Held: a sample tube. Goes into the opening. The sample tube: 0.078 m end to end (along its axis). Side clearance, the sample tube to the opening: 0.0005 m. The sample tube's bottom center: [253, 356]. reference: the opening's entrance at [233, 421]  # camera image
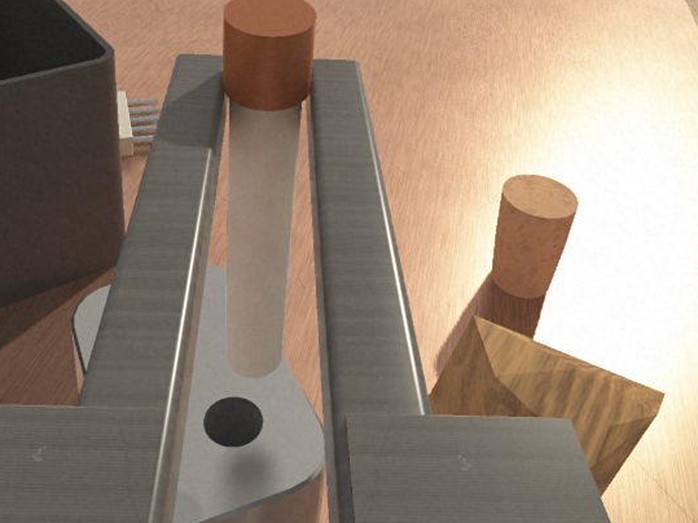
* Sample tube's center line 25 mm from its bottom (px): [257, 267]
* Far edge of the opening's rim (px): [234, 396]
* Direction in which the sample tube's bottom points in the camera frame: [-0.06, 0.84, 0.54]
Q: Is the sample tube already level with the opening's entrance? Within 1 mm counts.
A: No
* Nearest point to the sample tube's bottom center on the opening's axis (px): [234, 363]
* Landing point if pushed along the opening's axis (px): [251, 413]
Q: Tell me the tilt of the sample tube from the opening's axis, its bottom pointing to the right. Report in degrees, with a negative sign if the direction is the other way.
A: 0
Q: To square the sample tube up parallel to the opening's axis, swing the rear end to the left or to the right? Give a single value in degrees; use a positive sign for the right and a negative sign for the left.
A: 0
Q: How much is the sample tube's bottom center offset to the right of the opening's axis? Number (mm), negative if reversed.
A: +4
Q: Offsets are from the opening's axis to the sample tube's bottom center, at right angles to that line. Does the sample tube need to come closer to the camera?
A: Yes.
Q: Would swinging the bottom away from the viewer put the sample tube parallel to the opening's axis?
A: No
